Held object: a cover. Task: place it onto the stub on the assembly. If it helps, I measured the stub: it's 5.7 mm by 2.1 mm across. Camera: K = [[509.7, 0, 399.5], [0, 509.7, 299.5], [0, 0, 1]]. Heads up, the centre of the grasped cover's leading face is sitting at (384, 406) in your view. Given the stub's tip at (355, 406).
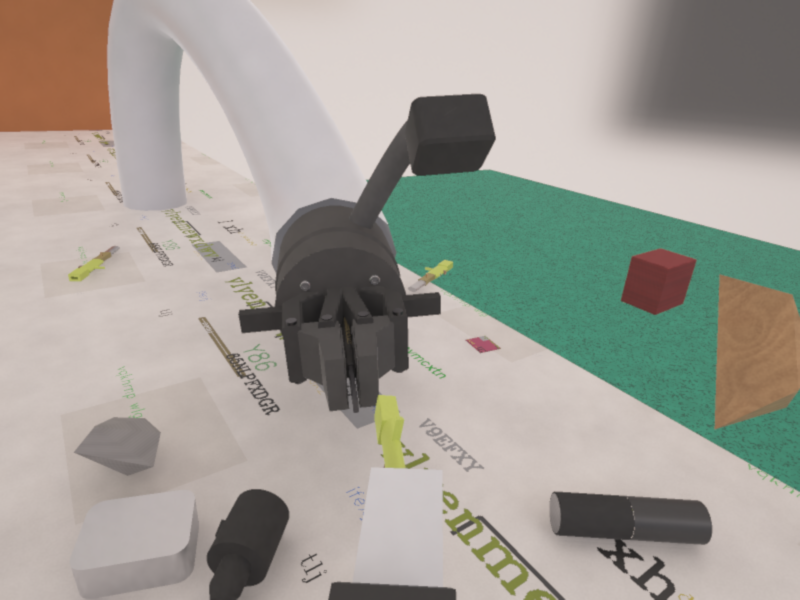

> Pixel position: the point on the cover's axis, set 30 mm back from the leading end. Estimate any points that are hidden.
(394, 463)

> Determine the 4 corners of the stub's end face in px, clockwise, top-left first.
(352, 400), (358, 399), (359, 412), (353, 413)

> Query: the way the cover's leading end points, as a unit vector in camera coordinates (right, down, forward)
[-0.13, -0.41, 0.90]

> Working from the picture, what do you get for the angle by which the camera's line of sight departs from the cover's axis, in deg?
36 degrees

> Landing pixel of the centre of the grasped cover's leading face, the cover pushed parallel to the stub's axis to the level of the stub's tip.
(384, 402)

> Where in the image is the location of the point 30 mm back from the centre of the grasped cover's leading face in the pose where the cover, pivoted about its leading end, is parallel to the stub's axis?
(397, 464)

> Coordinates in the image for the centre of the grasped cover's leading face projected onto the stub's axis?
(356, 410)

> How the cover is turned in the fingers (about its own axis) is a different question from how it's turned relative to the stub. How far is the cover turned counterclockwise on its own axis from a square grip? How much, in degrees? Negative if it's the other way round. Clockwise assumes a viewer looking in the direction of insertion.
-11

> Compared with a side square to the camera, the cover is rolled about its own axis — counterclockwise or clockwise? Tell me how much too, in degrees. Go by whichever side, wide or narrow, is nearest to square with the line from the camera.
clockwise, 17 degrees

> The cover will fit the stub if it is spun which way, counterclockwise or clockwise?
counterclockwise

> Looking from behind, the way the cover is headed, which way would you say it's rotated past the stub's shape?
Clockwise.

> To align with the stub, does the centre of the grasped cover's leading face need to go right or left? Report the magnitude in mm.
left, 10 mm

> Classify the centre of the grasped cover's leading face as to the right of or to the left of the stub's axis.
right
